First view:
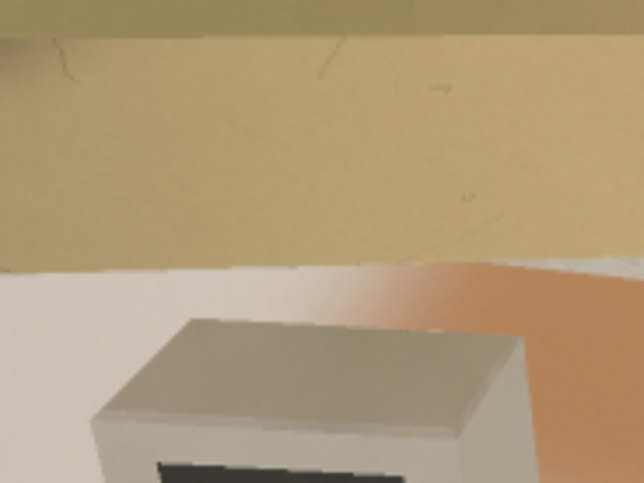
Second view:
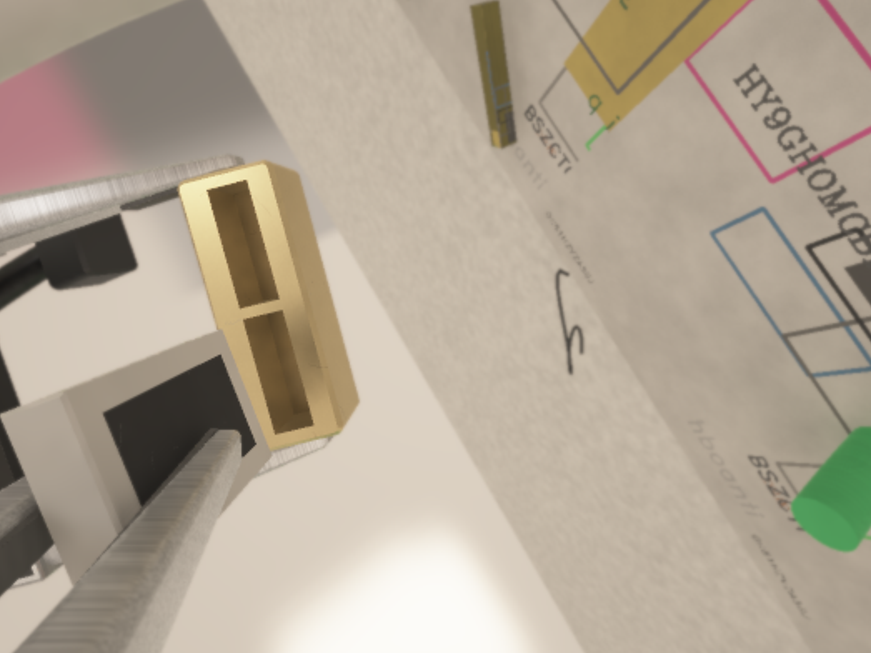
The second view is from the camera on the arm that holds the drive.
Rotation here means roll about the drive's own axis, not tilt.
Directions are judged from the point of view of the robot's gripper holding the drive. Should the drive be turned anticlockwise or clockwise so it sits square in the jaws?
clockwise
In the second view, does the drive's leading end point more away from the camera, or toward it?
away
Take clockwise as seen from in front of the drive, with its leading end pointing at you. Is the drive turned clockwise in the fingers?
yes
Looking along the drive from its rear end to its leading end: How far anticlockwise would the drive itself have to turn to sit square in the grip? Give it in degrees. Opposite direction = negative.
-21.4
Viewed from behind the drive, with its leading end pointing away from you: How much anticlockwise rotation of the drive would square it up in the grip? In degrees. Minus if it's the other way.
-21.4
